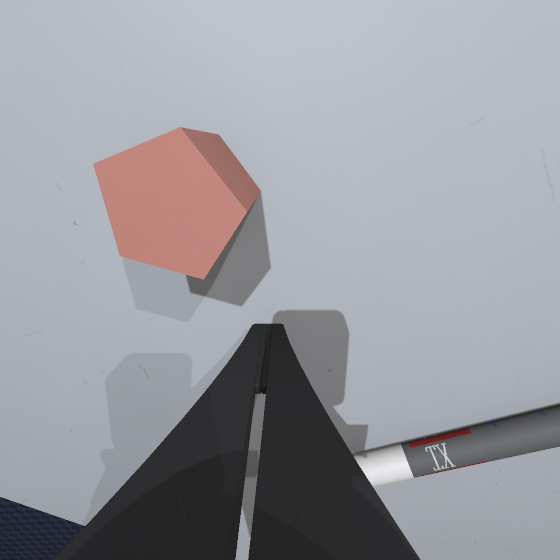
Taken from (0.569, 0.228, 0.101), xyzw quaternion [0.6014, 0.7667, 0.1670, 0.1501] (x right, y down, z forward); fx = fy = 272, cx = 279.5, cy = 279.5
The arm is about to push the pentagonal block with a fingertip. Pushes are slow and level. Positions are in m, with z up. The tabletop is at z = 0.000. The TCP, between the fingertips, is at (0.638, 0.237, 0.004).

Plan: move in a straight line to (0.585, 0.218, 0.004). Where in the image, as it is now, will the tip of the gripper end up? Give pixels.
(247, 188)

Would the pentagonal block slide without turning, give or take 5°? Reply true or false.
false

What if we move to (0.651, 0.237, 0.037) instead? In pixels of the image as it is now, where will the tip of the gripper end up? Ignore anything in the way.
(253, 414)
